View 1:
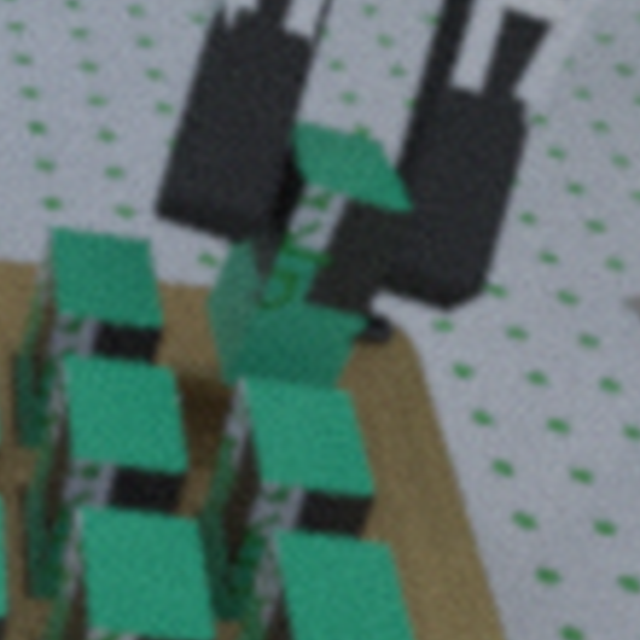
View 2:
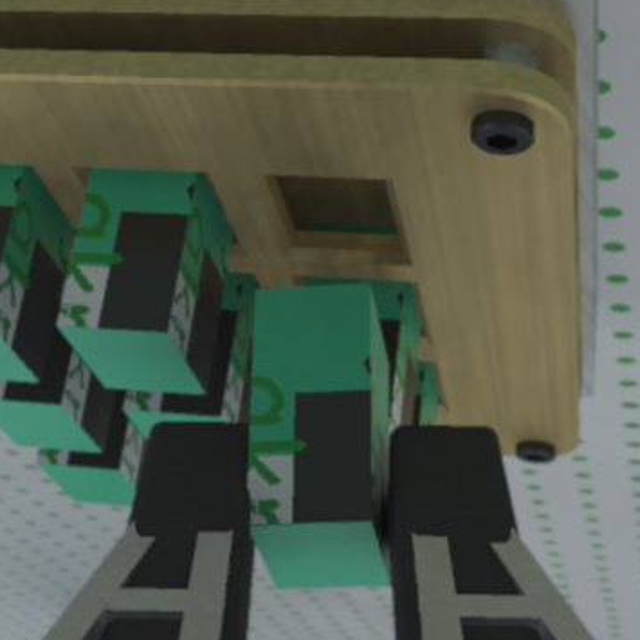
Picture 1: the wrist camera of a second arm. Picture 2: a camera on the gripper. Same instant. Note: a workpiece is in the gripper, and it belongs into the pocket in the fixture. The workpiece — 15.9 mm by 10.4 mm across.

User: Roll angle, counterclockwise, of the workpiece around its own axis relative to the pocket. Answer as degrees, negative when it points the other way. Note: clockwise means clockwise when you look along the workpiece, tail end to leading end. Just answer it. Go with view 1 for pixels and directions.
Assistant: -1

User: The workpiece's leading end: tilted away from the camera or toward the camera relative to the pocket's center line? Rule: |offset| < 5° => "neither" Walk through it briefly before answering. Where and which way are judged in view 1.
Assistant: If it were straight, the workpiece would be seen about 58° from end-on
It's seen about 65° from end-on
Its tail end leans 65 - 58 = 7° away from the camera, so its leading end points toward the camera
Answer: Toward

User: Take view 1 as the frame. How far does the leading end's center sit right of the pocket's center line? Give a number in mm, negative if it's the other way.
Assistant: 0.5

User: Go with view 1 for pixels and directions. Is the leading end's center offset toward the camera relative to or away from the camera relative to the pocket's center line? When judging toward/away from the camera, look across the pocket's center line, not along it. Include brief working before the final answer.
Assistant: View 1: leading end at (263, 357), pocket at (238, 421)
View 2: leading end at (324, 326), pocket at (334, 222)
Let g be the gap along the axis, d the offset away from view 1's camera, and s the offset to the right in view 1
s ≈ 0.5 mm
In view 1 it looks 6.8 mm out along the axis: 0.83 g + 0.56 d = 6.8
In view 2 it looks 9.9 mm out along the axis: 0.91 g - 0.42 d + 0.04 s = 9.9
Solving: g = 9.8 mm, d = -2.3 mm
Answer: Toward

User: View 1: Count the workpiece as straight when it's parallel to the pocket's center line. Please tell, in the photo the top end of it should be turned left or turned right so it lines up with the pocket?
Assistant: left

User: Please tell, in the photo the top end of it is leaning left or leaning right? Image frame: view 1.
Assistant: right

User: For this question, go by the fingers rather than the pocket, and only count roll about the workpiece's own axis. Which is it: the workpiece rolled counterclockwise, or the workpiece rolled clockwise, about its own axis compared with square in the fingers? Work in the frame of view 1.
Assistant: Counterclockwise
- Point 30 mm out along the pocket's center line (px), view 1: (313, 172)
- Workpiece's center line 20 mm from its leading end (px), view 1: (338, 182)
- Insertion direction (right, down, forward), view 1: [-0.16, 0.80, 0.58]
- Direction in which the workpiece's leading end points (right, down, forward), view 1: [-0.29, 0.83, 0.48]
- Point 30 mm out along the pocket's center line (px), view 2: (293, 534)
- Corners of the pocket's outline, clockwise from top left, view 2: (260, 179), (382, 184), (402, 261), (291, 256)
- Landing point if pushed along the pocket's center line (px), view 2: (336, 232)
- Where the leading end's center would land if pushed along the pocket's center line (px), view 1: (240, 435)

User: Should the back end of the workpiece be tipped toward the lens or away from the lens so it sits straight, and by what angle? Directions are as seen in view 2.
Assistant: Away from the lens, 7°

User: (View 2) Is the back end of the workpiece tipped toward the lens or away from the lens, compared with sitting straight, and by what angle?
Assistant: Toward the lens, 7°
